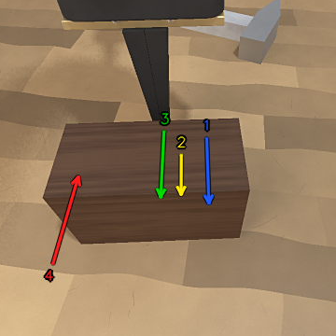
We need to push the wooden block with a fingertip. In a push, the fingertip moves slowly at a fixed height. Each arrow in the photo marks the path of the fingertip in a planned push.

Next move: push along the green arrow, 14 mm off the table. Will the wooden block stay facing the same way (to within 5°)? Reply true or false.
true
